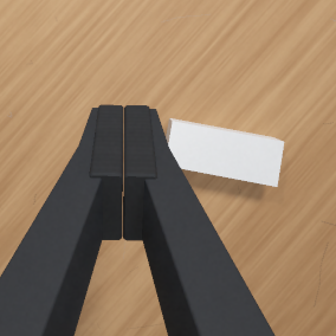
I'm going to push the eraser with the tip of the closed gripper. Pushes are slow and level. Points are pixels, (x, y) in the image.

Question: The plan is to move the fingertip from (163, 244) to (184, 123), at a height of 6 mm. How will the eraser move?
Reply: It slides, and turns clockwise by about 50° (seen from above).
